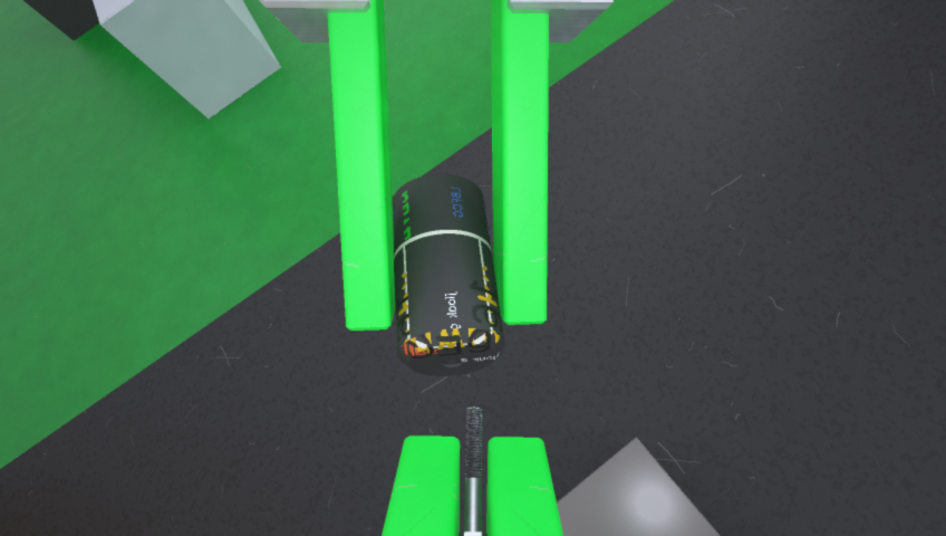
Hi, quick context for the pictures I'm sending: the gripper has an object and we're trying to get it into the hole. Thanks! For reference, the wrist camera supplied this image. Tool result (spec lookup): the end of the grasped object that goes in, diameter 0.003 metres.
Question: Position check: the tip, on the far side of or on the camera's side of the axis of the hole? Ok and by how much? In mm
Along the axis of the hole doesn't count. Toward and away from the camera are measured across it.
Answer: camera's side, 15.2 mm
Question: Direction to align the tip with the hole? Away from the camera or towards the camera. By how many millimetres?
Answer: away, 15.2 mm
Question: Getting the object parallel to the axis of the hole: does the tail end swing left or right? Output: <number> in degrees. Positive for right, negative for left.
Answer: 7
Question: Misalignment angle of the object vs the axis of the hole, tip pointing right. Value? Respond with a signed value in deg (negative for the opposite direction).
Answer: 7
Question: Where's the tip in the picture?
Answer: (474, 409)
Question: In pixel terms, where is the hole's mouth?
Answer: (452, 363)
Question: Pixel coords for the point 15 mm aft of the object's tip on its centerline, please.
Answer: (473, 498)
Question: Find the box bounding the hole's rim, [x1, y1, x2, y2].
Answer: [443, 359, 461, 366]
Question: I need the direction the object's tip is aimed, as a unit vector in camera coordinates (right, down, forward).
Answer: [0.01, -0.86, 0.51]
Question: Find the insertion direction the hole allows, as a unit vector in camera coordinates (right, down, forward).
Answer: [-0.11, -0.86, 0.51]
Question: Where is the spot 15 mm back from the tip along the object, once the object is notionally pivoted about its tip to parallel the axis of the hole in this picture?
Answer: (484, 497)
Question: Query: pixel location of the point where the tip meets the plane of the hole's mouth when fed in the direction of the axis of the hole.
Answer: (466, 333)
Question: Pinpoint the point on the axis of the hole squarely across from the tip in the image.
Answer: (459, 432)
